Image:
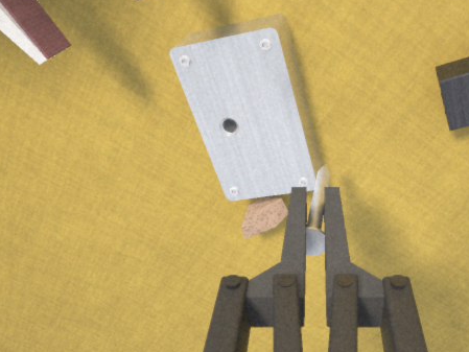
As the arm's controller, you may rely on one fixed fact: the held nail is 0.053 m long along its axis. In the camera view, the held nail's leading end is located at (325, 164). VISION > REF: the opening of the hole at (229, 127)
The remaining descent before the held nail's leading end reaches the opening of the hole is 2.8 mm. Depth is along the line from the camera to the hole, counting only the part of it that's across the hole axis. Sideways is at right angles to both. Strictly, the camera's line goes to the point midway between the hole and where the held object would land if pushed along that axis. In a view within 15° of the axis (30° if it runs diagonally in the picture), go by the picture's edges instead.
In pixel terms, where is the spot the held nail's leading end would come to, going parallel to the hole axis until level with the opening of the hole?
(326, 161)

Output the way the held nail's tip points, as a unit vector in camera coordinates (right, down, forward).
[0.11, -0.58, 0.81]

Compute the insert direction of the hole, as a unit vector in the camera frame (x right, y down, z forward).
[0.11, -0.59, 0.80]

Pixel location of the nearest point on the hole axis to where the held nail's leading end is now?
(227, 130)

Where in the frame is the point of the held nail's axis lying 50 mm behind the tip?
(312, 237)

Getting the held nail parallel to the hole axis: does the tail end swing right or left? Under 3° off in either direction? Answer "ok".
ok
